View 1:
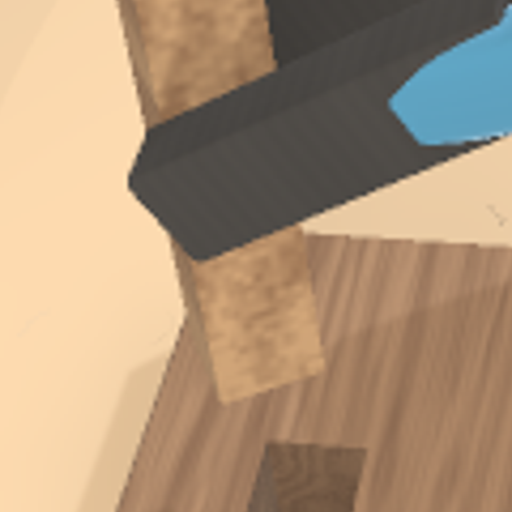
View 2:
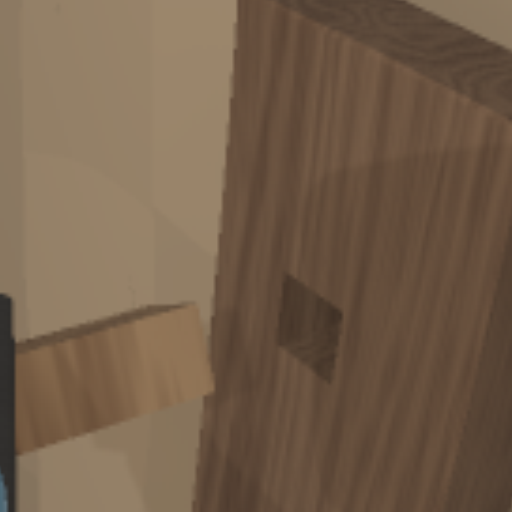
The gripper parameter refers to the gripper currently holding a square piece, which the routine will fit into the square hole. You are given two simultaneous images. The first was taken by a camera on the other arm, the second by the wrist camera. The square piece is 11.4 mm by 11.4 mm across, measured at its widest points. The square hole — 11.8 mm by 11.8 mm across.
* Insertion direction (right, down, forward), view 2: [0.86, -0.30, 0.41]
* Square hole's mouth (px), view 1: (306, 484)
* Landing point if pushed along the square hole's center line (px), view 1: (277, 471)
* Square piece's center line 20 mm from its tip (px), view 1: (229, 207)
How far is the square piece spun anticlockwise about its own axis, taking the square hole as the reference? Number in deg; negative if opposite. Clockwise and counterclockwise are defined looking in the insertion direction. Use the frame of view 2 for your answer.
30.7
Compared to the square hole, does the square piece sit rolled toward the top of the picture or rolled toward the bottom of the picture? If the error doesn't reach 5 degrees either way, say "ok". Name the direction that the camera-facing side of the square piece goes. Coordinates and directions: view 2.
Up
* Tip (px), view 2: (181, 347)
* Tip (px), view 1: (257, 354)
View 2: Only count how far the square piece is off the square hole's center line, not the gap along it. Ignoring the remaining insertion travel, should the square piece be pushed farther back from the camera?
No.
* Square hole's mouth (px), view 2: (308, 328)
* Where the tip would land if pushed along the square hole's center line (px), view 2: (291, 305)
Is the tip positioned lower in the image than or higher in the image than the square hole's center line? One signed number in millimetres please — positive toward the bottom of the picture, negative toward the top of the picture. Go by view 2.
-4
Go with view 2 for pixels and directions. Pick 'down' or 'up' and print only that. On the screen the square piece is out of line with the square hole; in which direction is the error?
up
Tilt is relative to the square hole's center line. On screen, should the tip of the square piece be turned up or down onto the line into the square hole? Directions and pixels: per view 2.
up
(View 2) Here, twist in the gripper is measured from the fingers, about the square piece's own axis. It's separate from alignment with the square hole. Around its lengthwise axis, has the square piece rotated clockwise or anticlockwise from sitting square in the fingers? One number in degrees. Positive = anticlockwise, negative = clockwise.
30.7
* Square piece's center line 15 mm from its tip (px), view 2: (83, 377)
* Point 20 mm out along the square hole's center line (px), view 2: (191, 374)
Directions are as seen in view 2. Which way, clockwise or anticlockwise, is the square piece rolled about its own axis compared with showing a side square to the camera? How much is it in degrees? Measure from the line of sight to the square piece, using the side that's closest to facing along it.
9.5 degrees clockwise
